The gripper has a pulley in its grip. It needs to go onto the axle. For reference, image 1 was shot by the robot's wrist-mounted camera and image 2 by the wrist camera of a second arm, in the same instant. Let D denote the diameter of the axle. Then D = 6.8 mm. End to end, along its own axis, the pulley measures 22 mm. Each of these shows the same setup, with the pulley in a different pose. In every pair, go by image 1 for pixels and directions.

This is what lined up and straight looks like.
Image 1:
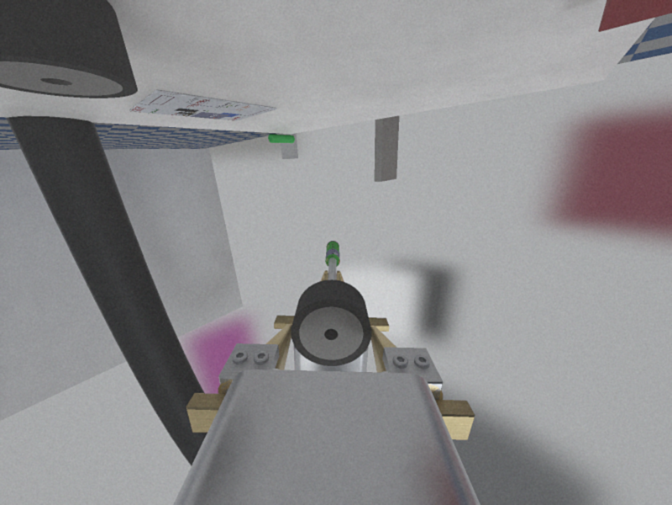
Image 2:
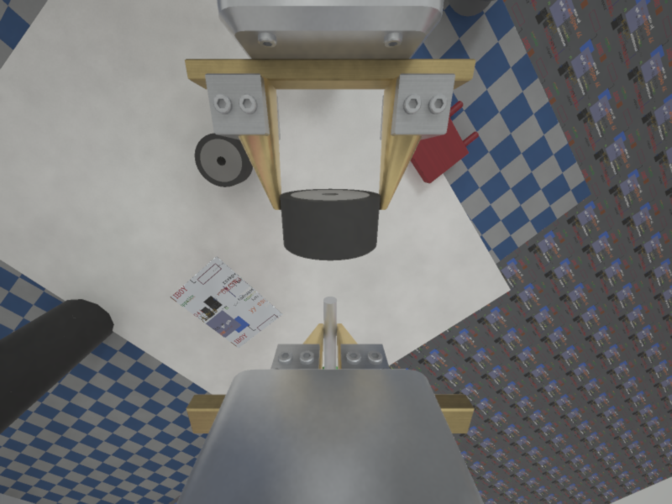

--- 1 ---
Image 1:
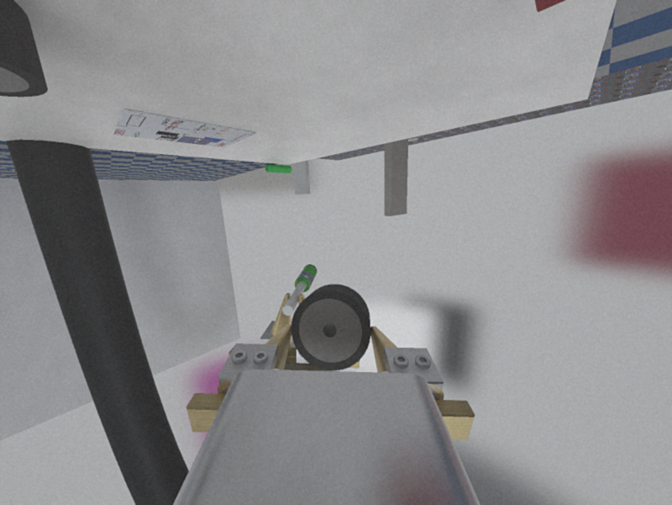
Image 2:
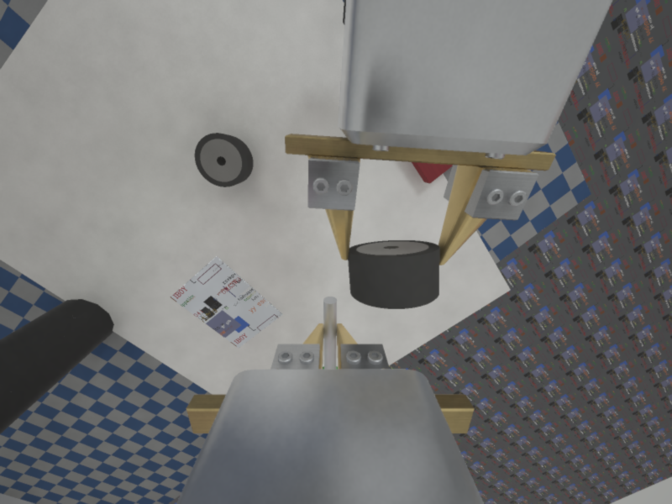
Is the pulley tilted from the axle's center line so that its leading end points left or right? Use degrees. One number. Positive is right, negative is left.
+8
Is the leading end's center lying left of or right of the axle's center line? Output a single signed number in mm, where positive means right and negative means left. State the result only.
+29
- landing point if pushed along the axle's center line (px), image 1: (335, 313)
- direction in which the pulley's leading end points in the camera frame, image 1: [0.15, -0.02, 0.99]

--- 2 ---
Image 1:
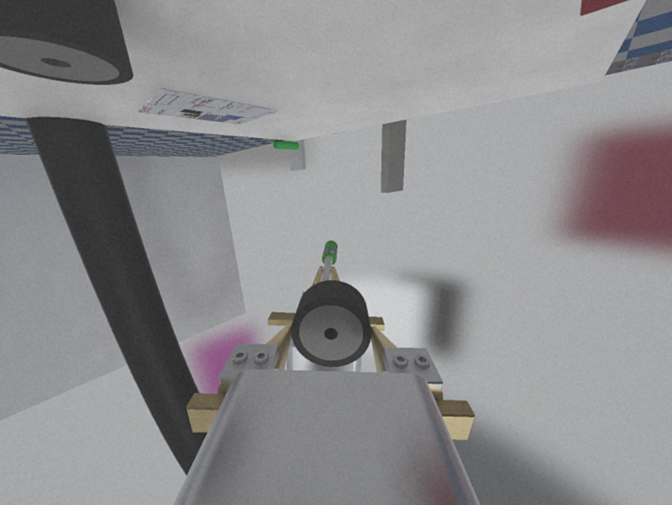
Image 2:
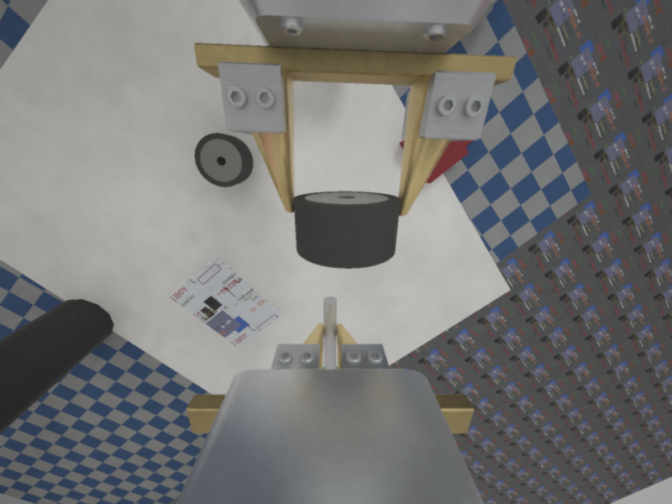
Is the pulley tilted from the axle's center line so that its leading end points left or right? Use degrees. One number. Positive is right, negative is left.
0
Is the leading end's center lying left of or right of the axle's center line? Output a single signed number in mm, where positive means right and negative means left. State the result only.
+7
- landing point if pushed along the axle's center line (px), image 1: (334, 289)
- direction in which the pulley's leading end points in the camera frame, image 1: [0.05, -0.28, 0.96]

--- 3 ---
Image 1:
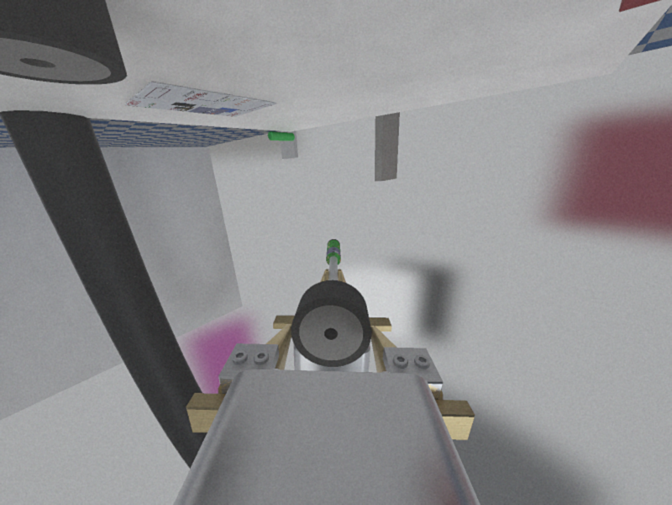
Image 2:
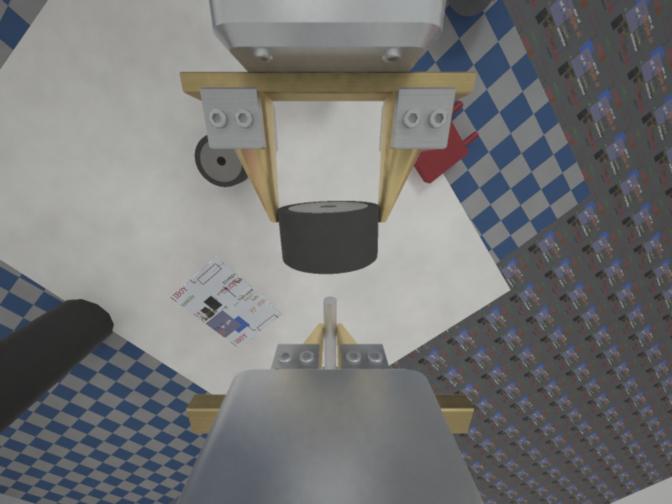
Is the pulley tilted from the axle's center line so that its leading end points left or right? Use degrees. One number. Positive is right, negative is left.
+2
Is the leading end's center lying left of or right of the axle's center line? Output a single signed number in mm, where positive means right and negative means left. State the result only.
0
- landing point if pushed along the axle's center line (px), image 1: (333, 290)
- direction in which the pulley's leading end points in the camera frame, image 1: [0.05, -0.29, 0.96]

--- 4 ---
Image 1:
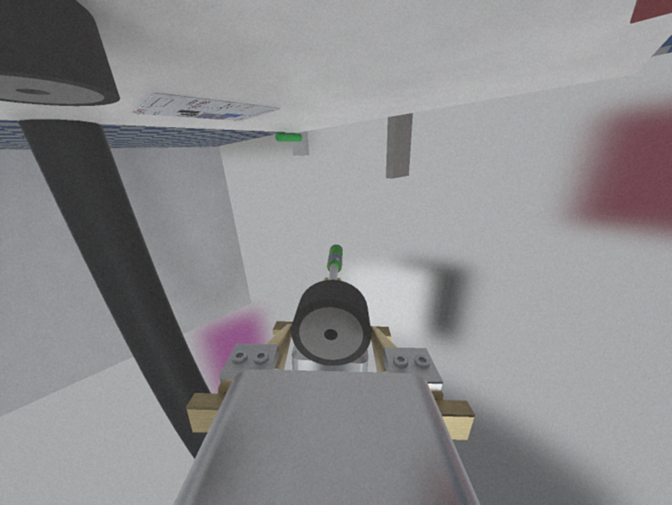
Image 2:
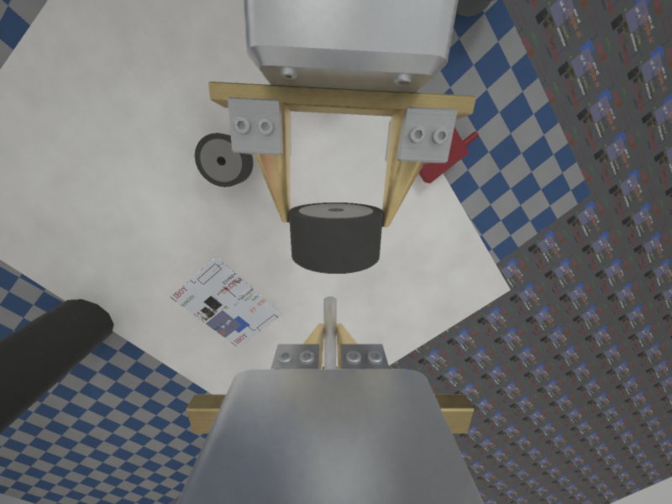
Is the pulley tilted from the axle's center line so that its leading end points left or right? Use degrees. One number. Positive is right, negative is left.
0
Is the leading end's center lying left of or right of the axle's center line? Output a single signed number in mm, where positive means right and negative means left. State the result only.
+2
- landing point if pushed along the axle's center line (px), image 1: (334, 291)
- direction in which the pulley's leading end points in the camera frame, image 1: [0.06, -0.35, 0.94]

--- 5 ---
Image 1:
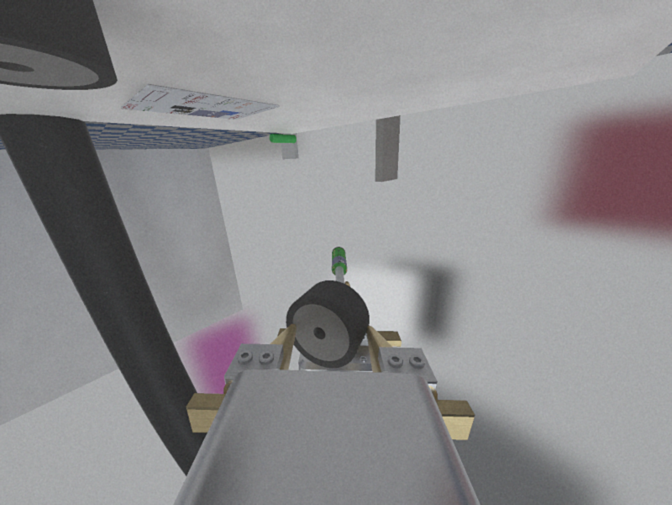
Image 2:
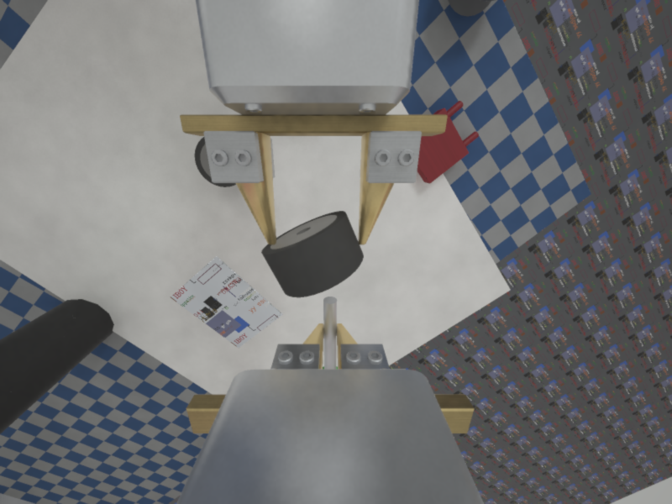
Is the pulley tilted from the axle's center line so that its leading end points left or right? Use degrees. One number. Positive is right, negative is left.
+24
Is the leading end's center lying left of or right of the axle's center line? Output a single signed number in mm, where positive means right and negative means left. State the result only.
-3
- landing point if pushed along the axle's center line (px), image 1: (336, 298)
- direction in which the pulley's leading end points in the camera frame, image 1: [0.42, -0.27, 0.87]
